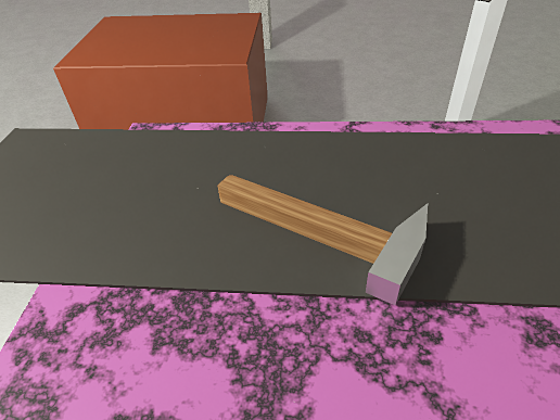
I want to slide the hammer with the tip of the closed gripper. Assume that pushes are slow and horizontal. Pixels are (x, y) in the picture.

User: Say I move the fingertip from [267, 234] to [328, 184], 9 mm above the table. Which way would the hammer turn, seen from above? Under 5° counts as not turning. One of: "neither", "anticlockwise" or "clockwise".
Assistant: clockwise
